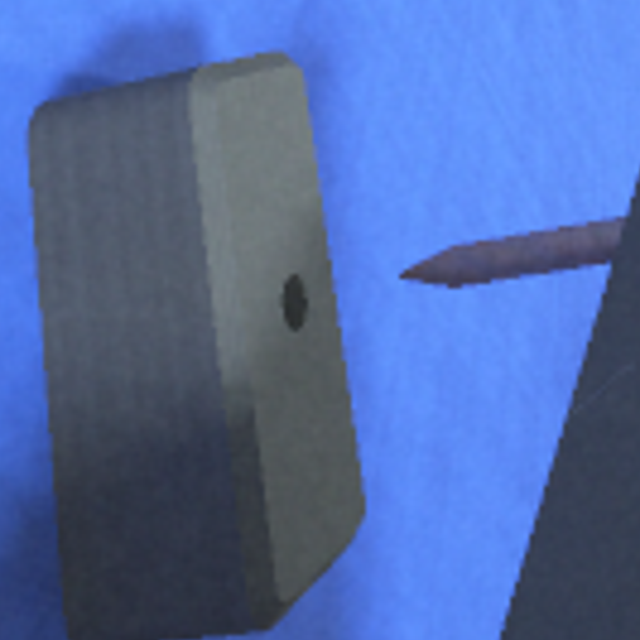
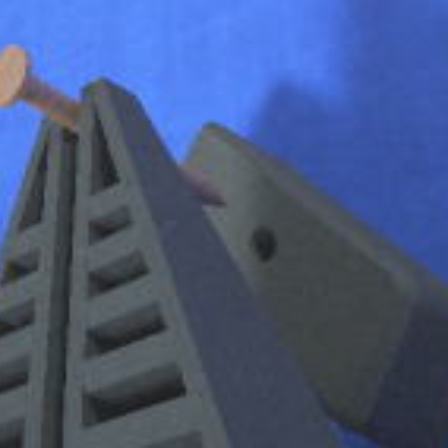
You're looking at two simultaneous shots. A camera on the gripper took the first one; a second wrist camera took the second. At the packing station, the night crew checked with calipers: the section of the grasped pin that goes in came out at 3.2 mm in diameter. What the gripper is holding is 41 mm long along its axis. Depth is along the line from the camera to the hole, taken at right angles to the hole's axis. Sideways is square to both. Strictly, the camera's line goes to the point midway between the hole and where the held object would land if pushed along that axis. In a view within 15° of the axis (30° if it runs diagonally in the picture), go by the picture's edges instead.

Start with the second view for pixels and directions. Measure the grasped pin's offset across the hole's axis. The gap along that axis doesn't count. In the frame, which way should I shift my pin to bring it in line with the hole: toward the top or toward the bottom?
bottom
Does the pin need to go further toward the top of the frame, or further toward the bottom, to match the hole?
Further toward the bottom
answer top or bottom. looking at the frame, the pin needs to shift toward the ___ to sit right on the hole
bottom
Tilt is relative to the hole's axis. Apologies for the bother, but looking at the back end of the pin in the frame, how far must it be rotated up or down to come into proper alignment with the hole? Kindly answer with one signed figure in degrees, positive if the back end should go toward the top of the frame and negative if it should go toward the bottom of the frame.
-2°
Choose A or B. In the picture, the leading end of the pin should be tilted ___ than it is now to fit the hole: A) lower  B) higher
B
